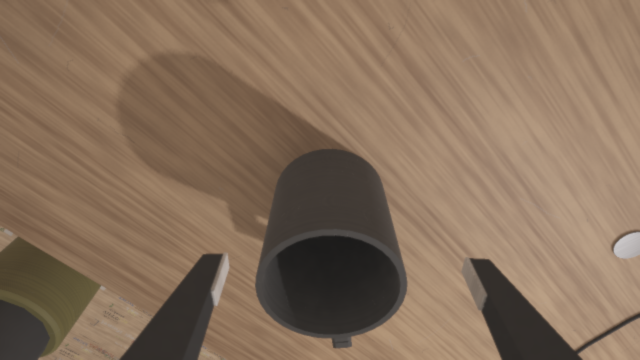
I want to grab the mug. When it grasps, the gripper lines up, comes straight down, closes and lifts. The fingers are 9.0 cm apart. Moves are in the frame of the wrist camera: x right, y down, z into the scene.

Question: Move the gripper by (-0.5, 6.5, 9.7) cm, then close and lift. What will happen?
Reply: It's held firmly, and lifts cleanly.

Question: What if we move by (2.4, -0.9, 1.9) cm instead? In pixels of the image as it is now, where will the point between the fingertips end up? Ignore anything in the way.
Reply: (397, 231)

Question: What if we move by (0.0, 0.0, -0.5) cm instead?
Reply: (346, 264)

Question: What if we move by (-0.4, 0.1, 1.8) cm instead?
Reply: (332, 255)

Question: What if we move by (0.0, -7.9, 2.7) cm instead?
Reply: (341, 75)

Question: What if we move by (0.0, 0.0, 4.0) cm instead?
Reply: (340, 243)

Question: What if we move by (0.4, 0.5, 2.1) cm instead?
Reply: (350, 261)

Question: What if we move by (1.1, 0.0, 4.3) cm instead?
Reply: (361, 242)
